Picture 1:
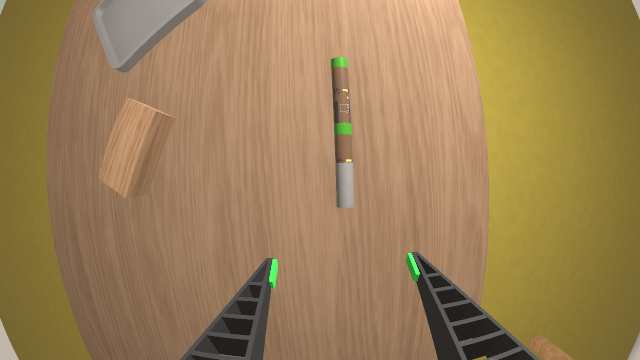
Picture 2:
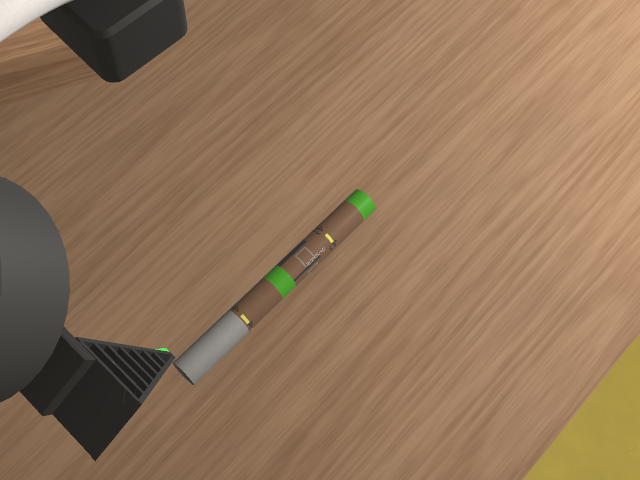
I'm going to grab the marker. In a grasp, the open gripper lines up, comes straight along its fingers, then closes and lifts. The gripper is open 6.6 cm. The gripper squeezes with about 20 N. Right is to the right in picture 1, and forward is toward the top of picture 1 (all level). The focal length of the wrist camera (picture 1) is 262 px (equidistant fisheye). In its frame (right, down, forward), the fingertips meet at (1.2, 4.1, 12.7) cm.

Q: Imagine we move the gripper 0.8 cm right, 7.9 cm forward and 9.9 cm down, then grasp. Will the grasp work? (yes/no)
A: no
